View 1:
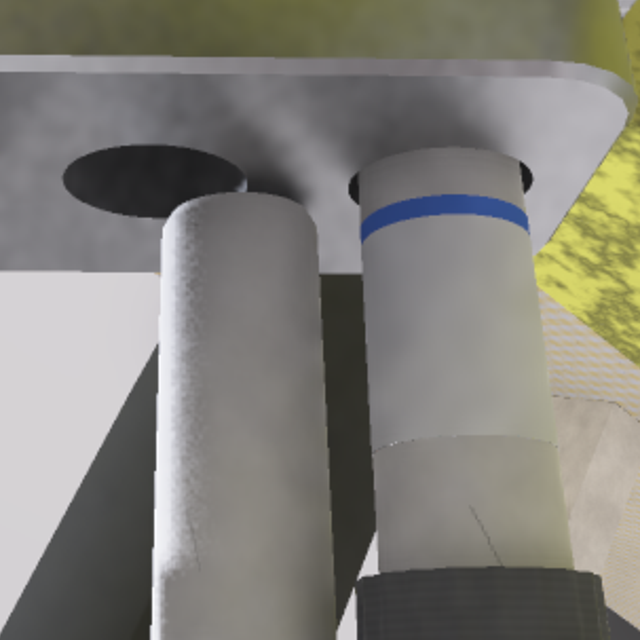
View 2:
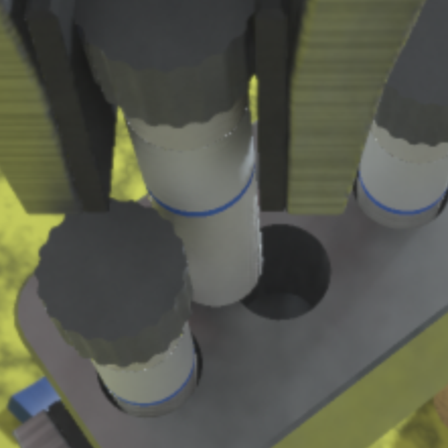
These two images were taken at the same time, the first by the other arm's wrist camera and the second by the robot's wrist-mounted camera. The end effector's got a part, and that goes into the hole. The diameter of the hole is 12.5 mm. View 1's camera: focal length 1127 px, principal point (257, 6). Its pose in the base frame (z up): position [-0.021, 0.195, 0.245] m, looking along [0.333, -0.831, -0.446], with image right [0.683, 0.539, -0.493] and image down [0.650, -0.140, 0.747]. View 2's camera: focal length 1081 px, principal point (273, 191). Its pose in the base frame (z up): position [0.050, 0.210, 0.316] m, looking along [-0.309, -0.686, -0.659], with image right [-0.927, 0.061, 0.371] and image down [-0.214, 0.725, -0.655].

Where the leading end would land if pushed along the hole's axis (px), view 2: (217, 266)
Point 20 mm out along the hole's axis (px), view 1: (139, 503)
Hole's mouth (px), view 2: (280, 271)
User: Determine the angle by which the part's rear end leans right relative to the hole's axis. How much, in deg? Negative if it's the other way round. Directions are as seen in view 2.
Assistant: -1
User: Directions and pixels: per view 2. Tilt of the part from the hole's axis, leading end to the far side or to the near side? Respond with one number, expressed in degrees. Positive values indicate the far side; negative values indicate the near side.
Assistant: 0
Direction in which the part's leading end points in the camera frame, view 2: [0.02, 0.40, 0.91]
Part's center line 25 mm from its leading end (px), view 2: (201, 180)
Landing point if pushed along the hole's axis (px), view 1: (239, 212)
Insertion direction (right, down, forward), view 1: [0.00, -0.85, 0.53]
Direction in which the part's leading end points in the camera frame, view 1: [-0.02, -0.85, 0.53]
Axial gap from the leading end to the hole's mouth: 0.0005 m
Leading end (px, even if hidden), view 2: (217, 265)
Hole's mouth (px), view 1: (155, 183)
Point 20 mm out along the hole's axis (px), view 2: (280, 204)
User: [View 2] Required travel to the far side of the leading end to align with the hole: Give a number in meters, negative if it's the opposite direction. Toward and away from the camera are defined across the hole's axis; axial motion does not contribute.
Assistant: -0.0011
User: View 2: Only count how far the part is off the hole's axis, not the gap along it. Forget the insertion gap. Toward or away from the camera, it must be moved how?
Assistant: Toward the camera
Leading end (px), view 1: (239, 219)
